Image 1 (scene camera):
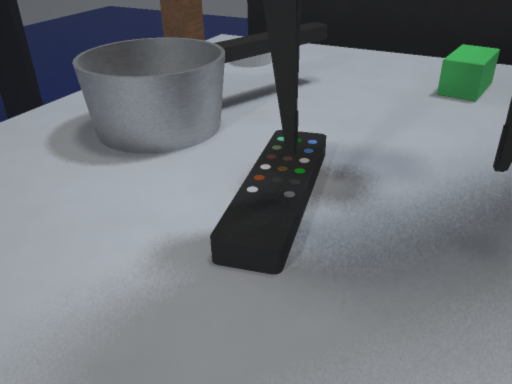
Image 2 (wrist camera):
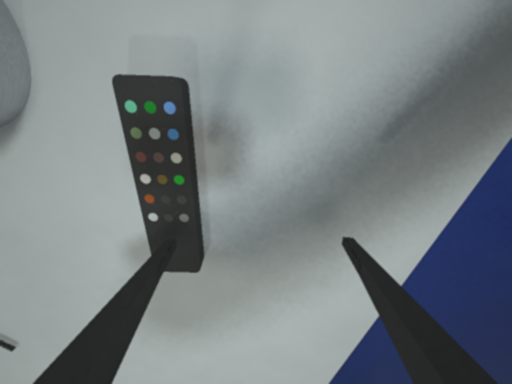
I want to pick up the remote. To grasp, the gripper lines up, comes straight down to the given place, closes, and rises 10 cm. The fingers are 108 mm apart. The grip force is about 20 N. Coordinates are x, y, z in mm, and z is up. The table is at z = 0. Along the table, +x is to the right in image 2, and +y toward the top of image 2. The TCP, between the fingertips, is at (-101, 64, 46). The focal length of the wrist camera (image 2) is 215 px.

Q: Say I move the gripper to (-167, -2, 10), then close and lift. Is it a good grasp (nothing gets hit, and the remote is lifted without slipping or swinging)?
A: No
